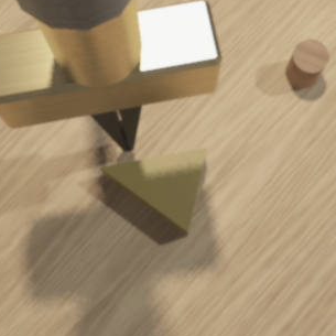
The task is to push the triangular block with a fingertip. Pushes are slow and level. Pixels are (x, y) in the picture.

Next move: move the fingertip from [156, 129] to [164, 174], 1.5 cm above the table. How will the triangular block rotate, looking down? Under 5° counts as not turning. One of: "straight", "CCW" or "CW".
straight
